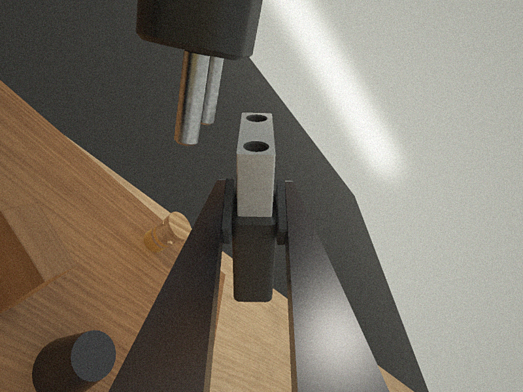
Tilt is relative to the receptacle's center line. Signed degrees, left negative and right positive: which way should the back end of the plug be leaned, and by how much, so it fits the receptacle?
-11.3°

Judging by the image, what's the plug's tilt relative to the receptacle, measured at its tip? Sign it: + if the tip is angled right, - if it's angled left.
-11.3°

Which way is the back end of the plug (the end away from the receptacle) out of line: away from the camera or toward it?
Away from the camera

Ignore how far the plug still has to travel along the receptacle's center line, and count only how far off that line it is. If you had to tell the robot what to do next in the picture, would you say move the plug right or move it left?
I'd say move it right.

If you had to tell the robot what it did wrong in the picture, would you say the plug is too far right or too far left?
I'd say it's too far left.

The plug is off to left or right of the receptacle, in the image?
Left

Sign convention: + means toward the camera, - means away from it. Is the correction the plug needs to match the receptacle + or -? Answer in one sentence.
The correction is -.
